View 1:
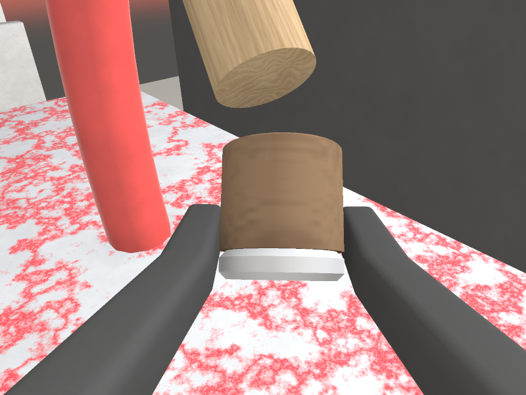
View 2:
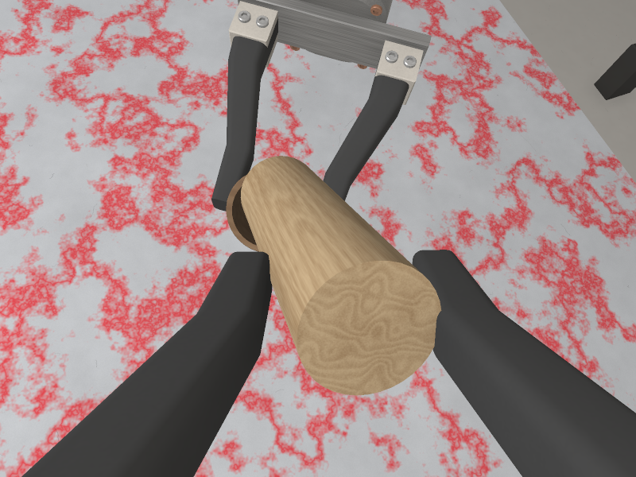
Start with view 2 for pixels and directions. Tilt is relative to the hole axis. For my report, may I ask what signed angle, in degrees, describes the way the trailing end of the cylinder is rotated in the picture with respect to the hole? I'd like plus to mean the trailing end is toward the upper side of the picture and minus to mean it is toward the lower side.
-6.3°
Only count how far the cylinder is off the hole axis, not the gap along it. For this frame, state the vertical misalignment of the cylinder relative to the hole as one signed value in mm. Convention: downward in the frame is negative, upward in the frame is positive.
+9 mm
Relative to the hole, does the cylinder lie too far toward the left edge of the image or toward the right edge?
It lies too far toward the right edge.
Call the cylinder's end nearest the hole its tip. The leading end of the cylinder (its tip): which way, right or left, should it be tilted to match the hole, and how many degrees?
Right, 18.4°
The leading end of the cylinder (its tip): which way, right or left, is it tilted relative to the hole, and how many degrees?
Left, 18.4°
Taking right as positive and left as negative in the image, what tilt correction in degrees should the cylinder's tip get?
18.4°
